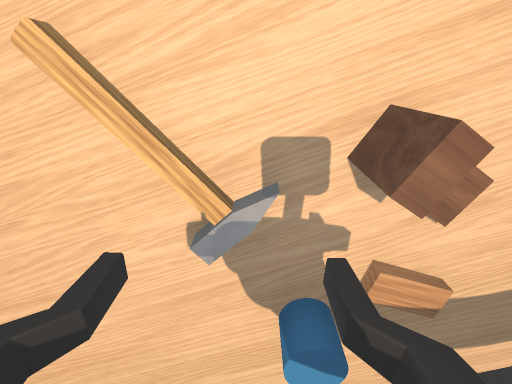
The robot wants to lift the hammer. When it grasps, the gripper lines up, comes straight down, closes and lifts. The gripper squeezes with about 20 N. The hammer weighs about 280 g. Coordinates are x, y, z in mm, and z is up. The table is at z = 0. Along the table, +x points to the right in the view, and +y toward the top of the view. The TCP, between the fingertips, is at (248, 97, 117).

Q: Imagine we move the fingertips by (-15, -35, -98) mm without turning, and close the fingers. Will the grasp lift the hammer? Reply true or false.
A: true

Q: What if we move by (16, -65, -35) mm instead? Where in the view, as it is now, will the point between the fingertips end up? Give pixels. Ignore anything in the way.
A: (262, 318)

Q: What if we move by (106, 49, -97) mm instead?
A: (401, 109)
